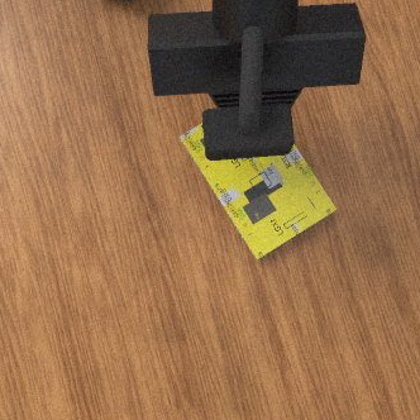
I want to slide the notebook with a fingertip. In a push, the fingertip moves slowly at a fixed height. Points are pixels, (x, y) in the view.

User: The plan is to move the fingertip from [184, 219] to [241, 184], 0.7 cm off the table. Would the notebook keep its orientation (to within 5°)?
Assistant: Yes.

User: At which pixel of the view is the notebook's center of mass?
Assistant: [257, 173]

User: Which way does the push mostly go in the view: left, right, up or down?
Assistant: right
